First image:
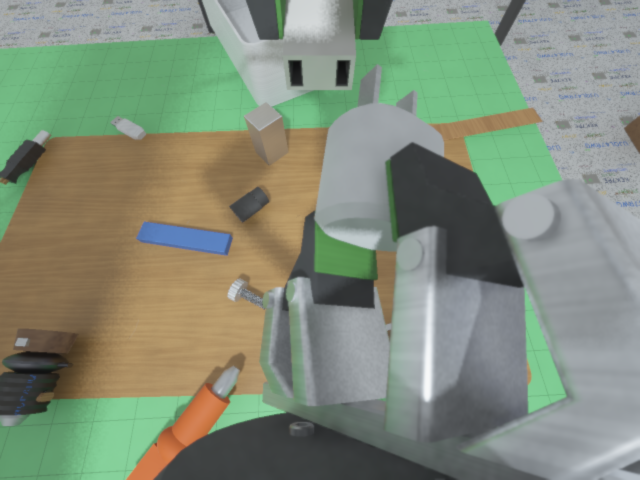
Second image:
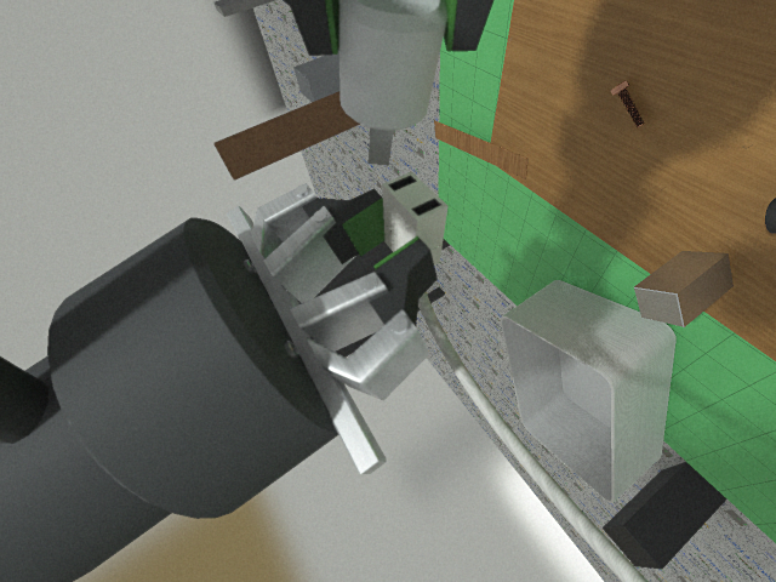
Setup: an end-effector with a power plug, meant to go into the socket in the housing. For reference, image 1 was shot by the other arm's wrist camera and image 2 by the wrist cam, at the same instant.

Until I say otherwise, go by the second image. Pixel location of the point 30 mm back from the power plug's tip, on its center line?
(389, 47)

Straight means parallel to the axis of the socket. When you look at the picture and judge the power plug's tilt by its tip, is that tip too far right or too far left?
The tip is too far left.

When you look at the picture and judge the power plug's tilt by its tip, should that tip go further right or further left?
The tip should go further right.

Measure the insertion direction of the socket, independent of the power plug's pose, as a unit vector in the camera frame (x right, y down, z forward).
[0.03, 0.58, 0.81]

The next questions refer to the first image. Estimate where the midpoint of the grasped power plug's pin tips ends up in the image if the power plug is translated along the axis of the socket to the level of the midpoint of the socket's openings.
(387, 70)

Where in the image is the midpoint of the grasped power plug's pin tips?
(389, 85)

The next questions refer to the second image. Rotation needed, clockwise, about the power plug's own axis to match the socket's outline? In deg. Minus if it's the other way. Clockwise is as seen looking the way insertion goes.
-32

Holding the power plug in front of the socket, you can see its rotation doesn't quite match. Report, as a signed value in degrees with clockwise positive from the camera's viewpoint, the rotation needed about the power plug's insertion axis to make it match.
-32 degrees

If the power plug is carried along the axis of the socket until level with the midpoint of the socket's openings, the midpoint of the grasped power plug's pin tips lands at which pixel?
(379, 163)

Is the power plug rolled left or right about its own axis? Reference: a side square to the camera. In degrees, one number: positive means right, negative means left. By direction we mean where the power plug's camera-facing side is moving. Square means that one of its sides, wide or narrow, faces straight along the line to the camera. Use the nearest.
3

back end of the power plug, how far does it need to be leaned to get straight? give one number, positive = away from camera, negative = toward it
+5°

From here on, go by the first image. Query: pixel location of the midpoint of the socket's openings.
(319, 73)

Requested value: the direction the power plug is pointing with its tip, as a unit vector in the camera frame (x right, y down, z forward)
[0.14, -0.95, 0.29]

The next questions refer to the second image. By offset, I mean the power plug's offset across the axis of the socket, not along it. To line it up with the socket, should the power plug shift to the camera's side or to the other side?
the camera's side

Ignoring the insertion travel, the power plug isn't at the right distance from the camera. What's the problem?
It's too far from the camera.

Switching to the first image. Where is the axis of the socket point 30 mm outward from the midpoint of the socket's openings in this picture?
(319, 168)

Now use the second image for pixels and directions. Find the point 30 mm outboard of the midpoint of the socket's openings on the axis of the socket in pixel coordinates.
(418, 93)

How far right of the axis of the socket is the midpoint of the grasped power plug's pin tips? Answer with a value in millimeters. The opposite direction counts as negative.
-10.7

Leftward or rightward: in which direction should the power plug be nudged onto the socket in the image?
Rightward

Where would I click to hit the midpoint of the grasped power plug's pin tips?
(378, 149)

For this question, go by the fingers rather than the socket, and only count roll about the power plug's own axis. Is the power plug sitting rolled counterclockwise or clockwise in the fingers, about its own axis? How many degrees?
0°

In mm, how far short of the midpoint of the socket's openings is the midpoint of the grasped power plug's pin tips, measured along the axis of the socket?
5.2 mm

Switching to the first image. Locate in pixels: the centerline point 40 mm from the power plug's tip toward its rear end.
(376, 228)

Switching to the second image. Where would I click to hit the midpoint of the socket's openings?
(414, 194)

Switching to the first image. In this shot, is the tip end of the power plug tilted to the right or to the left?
It's tilted to the right.

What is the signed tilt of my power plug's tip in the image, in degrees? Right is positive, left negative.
9°
